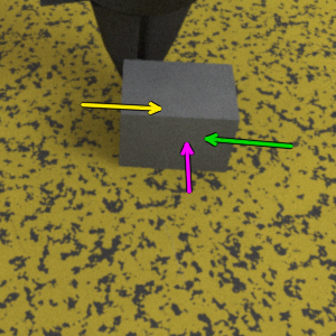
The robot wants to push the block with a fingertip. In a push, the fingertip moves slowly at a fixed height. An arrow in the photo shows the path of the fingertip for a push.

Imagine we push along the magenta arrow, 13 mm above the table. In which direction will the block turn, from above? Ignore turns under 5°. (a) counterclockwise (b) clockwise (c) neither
a
